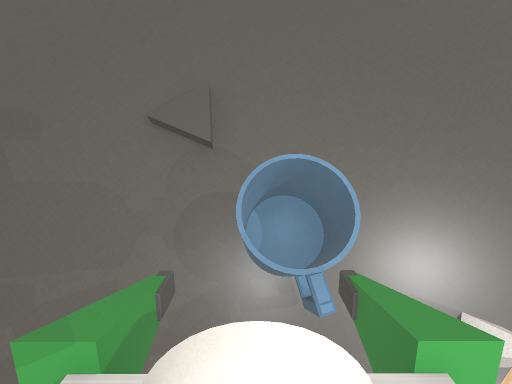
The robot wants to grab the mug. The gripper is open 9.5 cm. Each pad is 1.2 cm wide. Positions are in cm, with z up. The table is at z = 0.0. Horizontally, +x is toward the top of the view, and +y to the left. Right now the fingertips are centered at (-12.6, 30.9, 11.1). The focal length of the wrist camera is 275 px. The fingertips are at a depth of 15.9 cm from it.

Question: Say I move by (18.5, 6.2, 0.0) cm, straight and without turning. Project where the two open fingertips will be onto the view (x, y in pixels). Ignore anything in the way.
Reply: (116, 34) and (237, 33)

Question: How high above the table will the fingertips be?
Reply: 11.1 cm

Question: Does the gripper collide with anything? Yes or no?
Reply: No

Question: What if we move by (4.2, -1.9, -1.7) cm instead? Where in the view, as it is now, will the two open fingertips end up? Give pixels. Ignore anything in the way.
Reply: (214, 217) and (353, 217)

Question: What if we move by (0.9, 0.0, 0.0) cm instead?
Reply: (176, 265) and (337, 264)

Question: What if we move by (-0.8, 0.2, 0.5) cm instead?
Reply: (166, 297) and (338, 296)

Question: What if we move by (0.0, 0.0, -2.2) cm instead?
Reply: (184, 281) and (329, 281)

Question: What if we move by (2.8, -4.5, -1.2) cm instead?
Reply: (253, 236) and (398, 235)

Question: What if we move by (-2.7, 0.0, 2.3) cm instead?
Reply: (155, 342) and (358, 342)

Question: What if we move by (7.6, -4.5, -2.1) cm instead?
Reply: (252, 173) and (382, 172)

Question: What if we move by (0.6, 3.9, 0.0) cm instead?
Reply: (109, 270) and (271, 270)
